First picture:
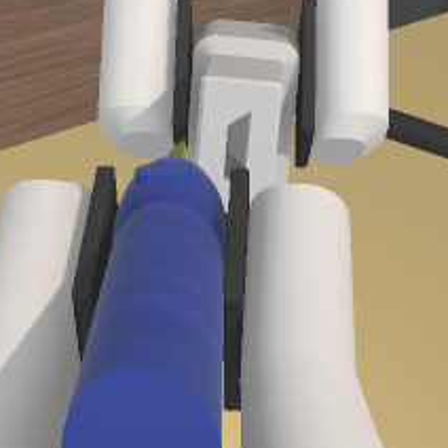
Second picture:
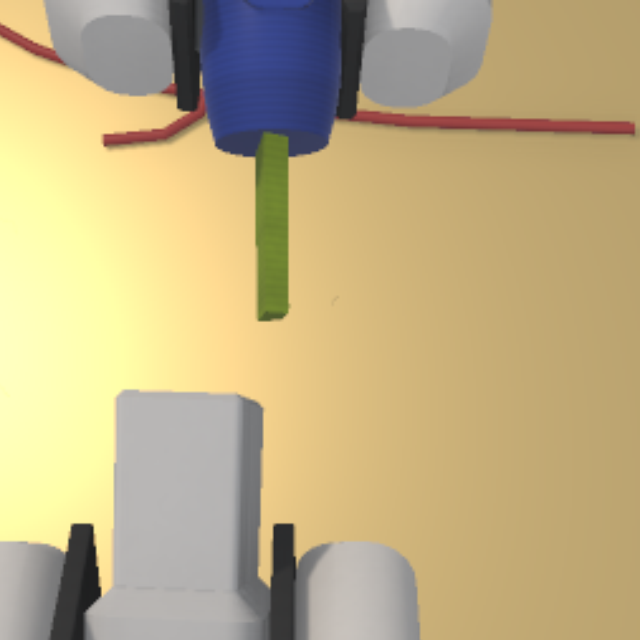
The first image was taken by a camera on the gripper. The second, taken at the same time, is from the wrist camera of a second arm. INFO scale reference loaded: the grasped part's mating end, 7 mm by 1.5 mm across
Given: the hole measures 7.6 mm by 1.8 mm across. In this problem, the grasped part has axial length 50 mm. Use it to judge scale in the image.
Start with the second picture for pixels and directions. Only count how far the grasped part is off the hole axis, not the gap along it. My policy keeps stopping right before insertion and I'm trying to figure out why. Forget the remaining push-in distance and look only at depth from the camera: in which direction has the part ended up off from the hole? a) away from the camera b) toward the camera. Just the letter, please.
a

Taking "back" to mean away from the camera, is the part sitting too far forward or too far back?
too far back

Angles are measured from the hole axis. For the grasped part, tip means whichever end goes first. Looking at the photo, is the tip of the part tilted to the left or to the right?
To the right.

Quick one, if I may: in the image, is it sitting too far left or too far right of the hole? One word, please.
right

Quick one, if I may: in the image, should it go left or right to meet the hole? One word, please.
left
